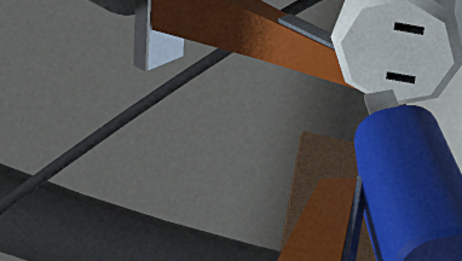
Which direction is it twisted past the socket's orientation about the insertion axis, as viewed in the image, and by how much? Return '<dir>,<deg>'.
counterclockwise,13

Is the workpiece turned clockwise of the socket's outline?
No.

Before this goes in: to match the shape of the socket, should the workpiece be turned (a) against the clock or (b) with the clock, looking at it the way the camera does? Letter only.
b

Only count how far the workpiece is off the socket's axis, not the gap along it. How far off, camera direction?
9.8 mm too far from the camera.

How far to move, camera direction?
9.8 mm toward the camera.

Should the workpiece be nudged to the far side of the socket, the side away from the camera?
No

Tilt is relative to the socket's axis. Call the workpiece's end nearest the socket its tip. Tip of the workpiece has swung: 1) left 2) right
1

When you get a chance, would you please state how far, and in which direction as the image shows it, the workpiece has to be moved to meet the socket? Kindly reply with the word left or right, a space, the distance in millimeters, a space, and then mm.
right 2.5 mm

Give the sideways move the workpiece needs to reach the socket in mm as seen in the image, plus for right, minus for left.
+2.5 mm
